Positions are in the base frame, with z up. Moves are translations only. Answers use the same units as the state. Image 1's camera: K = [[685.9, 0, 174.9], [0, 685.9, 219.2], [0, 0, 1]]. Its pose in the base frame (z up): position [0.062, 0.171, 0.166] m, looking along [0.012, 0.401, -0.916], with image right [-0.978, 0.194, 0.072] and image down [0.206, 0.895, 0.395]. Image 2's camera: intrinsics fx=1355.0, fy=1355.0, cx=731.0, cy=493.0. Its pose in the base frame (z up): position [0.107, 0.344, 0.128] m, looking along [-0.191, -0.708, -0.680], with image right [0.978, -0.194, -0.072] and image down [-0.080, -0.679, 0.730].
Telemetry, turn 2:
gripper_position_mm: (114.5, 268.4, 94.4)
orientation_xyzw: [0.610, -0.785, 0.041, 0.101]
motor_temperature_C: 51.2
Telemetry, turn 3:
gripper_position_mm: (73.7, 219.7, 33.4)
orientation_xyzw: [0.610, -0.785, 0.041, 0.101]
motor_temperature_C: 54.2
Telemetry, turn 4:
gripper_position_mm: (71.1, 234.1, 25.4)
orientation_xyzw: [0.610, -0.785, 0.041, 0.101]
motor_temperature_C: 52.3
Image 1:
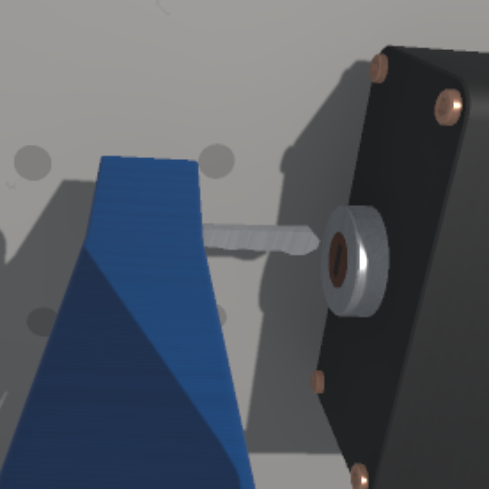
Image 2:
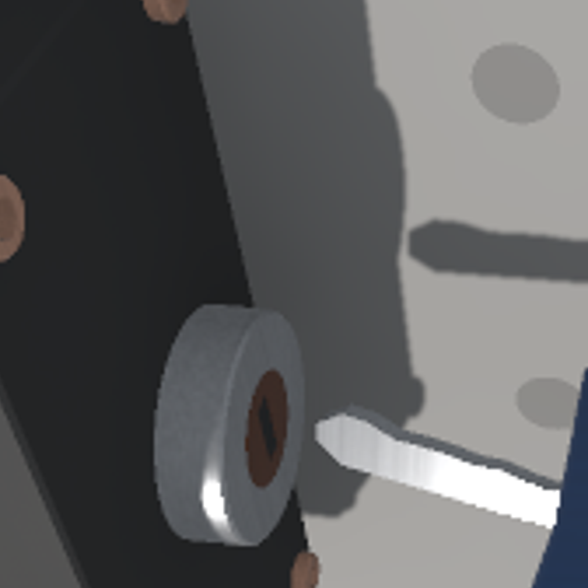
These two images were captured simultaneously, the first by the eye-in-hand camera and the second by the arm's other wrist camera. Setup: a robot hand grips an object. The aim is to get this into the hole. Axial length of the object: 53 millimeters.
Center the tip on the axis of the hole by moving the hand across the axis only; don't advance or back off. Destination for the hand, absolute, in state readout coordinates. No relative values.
(71.8, 236.7, 29.3)
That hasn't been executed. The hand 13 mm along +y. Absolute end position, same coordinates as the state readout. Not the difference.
(71.1, 247.1, 25.4)
